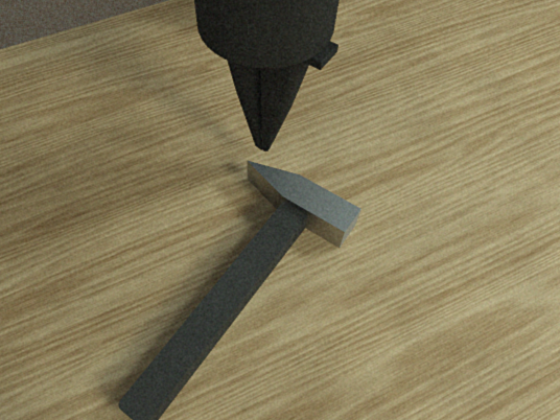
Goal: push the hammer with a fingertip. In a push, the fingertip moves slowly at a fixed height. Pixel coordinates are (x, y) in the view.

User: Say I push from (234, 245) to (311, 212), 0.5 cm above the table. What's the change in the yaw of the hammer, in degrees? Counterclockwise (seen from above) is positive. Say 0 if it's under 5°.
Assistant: 27
